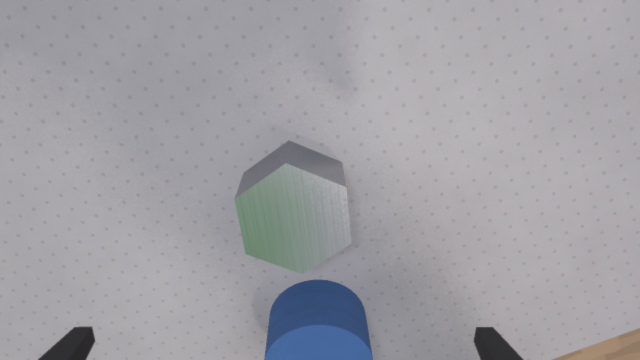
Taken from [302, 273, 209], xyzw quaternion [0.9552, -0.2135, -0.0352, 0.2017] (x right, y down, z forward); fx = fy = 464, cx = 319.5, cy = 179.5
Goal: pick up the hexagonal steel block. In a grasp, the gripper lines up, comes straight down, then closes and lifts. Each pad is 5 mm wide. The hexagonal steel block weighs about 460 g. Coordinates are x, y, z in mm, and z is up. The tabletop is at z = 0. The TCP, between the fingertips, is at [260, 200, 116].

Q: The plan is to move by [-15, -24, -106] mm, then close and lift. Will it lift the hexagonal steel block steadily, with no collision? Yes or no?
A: Yes

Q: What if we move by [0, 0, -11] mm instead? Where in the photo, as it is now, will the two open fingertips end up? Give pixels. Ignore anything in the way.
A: [111, 305] and [461, 305]

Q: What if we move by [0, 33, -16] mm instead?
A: [43, 200] and [417, 202]
